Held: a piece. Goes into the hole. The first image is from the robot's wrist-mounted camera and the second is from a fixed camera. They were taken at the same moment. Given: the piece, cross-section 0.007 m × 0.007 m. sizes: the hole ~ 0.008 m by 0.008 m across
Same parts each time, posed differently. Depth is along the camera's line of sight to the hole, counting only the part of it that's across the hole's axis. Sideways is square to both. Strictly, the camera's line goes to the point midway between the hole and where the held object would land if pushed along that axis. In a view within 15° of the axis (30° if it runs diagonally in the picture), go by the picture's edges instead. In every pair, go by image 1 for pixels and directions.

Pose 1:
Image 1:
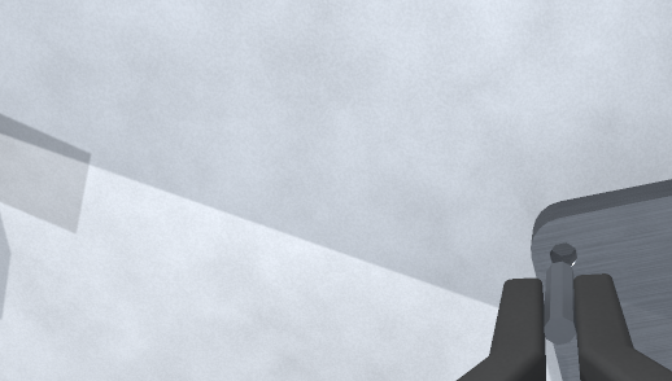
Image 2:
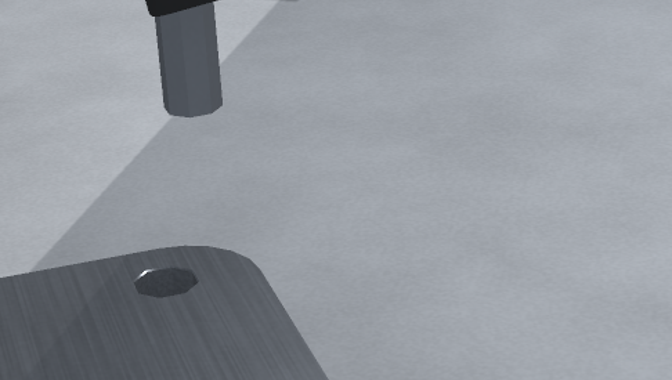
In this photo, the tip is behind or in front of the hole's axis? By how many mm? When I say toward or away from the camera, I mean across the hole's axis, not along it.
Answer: 6 mm in front
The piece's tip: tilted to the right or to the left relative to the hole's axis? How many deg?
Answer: 0.0 deg
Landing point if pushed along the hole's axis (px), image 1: (560, 238)

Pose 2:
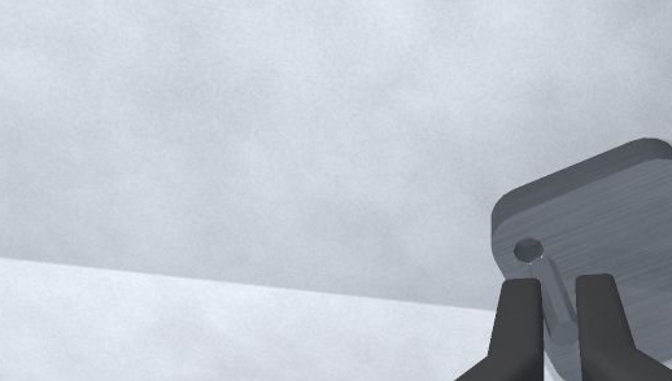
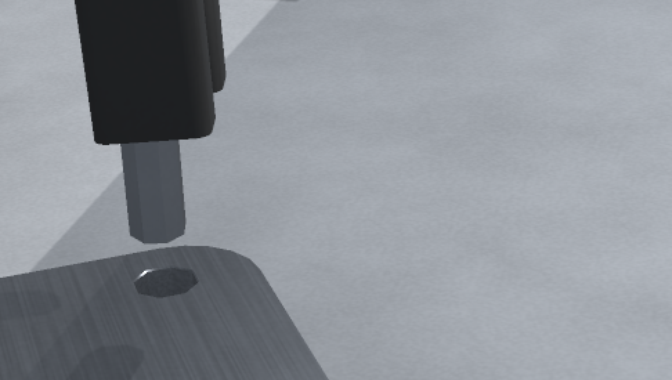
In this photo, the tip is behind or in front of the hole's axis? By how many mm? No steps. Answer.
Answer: 0 mm
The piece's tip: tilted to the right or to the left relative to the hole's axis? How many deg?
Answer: 6.1 deg left
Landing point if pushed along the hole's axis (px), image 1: (539, 249)

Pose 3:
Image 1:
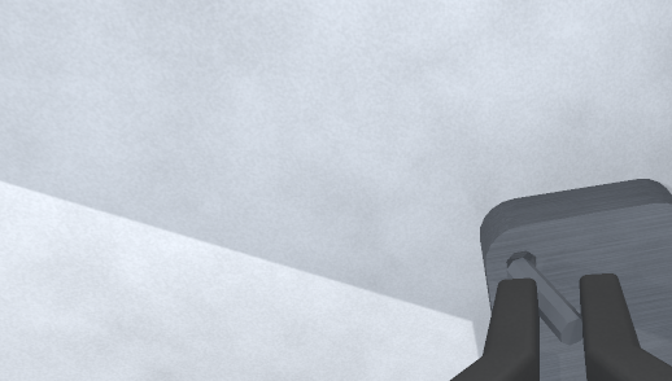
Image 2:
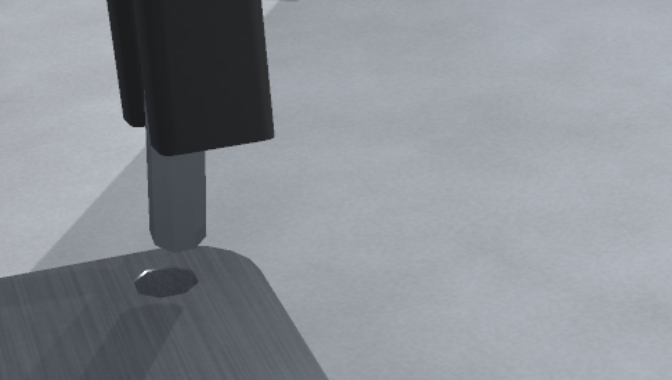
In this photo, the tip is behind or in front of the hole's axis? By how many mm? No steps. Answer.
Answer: 3 mm in front
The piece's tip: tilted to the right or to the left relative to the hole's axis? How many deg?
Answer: 16.8 deg left
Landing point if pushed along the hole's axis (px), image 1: (515, 257)

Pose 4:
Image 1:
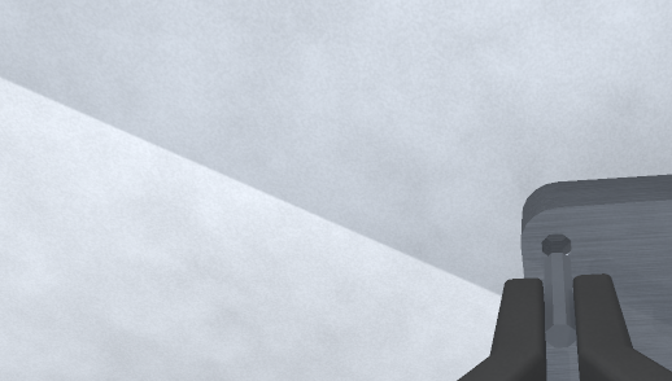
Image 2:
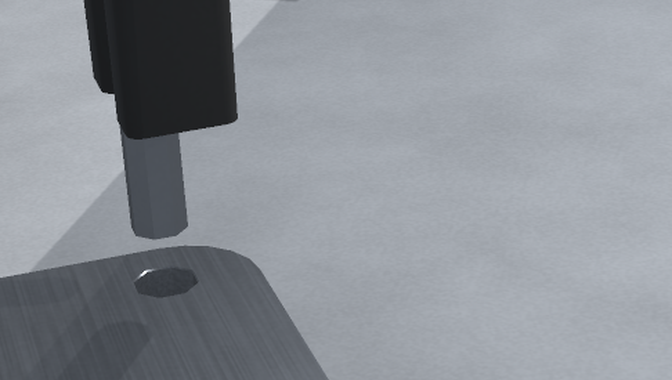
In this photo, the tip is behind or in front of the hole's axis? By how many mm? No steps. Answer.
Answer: 0 mm
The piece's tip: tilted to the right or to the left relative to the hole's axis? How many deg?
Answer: 0.0 deg
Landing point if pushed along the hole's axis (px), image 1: (556, 246)

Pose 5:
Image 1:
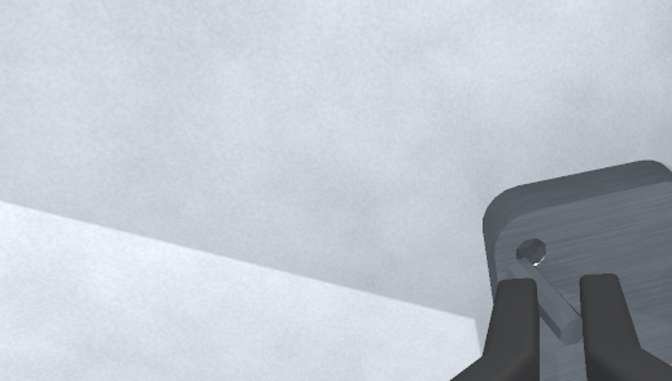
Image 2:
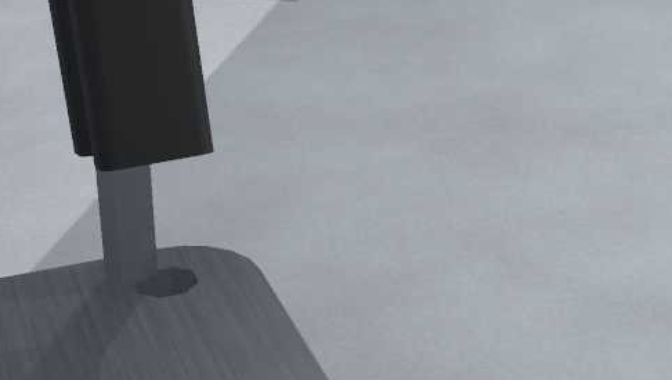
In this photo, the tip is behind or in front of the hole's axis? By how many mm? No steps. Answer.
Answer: 3 mm behind
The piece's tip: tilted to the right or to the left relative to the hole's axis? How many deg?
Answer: 9.7 deg left
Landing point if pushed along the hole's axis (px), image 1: (519, 267)

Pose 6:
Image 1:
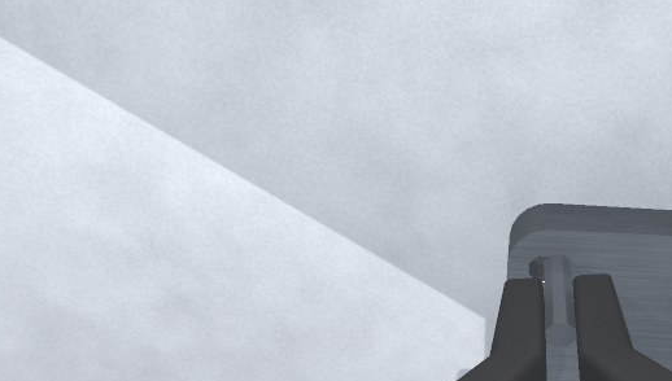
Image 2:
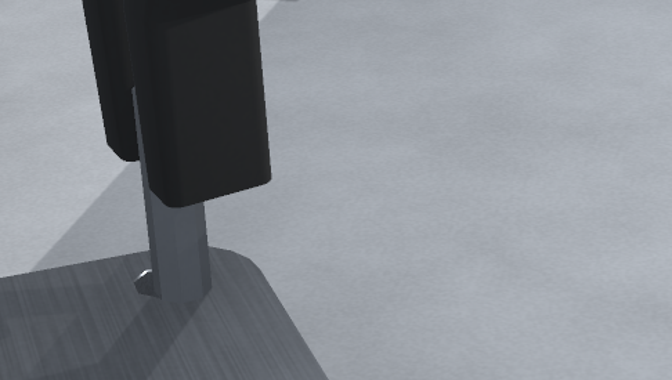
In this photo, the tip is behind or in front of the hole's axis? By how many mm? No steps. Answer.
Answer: 1 mm in front
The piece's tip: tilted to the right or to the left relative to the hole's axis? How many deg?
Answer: 0.0 deg
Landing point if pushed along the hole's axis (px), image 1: (557, 265)
